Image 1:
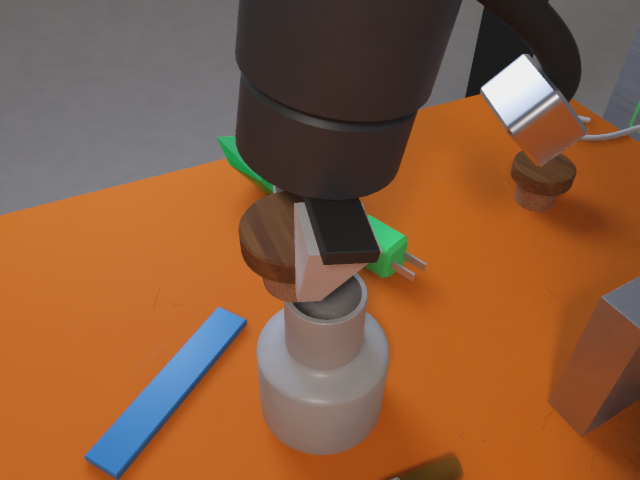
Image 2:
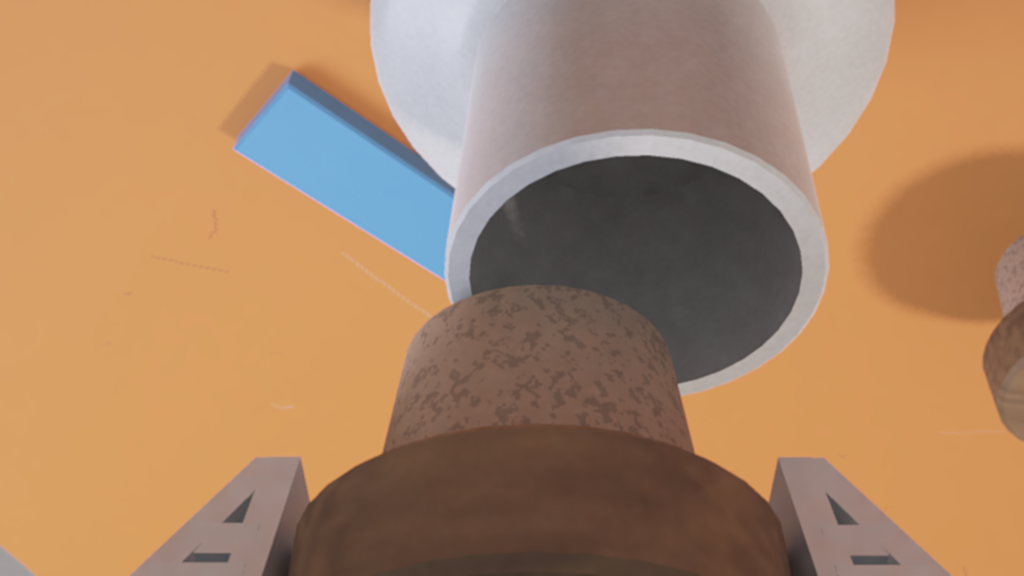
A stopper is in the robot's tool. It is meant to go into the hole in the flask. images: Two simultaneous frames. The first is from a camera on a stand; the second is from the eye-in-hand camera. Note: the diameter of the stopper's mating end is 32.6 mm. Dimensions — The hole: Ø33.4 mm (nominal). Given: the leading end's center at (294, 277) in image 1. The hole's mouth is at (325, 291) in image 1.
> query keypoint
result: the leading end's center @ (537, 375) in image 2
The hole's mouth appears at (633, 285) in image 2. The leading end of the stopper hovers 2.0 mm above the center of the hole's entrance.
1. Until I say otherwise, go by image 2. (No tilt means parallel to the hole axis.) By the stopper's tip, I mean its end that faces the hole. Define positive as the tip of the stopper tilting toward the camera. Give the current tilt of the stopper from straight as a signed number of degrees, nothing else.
1.8

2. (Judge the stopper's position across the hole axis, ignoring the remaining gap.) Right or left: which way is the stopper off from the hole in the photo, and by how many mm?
Left, 9.9 mm

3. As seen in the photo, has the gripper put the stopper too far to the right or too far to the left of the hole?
It has put it too far to the left.

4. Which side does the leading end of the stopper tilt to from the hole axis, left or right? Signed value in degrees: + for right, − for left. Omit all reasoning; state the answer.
-2.6

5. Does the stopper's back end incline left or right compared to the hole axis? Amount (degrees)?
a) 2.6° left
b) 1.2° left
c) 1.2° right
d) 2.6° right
d

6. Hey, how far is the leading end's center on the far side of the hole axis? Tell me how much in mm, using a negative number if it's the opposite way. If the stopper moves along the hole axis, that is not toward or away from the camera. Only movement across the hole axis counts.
12.3

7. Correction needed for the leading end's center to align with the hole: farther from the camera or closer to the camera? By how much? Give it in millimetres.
Closer, 12.3 mm
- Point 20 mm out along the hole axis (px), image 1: (326, 260)
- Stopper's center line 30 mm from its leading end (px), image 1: (292, 231)
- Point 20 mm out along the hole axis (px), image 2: (638, 448)
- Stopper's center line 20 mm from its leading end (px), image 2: (538, 540)
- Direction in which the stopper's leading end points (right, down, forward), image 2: [0.01, -0.74, 0.68]
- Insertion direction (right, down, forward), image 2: [0.06, -0.71, 0.70]
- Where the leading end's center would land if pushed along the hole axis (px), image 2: (538, 361)
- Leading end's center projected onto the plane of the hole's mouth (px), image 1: (294, 280)
